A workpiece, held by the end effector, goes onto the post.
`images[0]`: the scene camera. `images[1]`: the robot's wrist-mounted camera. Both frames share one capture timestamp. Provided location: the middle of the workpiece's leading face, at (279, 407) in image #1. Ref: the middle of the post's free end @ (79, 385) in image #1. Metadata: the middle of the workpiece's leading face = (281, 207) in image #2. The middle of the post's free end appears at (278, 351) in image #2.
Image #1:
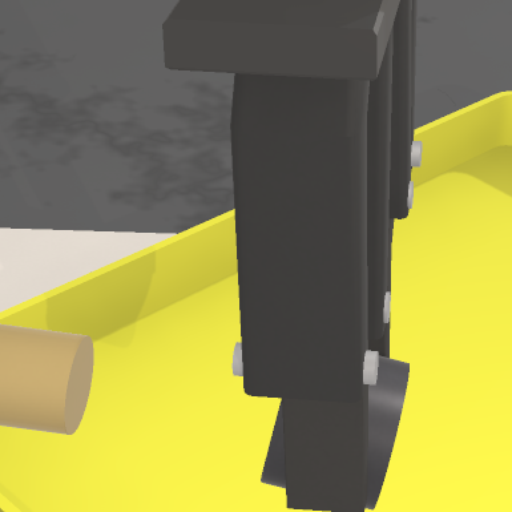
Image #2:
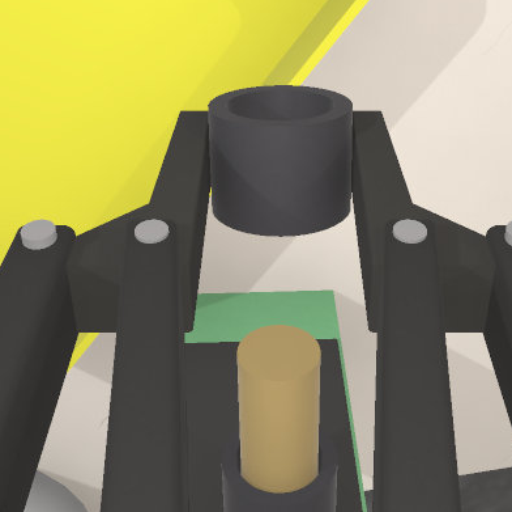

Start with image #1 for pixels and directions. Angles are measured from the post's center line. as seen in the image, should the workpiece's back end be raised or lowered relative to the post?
it should be raised.
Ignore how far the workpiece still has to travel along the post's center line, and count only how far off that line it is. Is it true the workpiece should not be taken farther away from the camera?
No
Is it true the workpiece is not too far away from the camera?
Yes
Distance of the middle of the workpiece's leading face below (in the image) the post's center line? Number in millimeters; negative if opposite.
-0.6
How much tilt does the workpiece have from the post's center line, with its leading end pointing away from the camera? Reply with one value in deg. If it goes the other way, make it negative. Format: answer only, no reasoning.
-5
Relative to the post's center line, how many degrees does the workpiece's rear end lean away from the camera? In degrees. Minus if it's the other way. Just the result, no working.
5
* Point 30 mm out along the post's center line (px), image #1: (260, 408)
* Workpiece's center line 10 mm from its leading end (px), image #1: (339, 422)
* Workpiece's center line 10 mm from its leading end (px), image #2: (280, 153)
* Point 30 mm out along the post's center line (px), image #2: (278, 220)
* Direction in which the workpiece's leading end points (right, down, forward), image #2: [0.01, 0.94, 0.33]
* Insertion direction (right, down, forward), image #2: [0.00, 0.89, 0.46]
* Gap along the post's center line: 33.3 mm
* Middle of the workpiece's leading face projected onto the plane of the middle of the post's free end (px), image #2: (282, 355)
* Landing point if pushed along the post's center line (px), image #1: (78, 381)
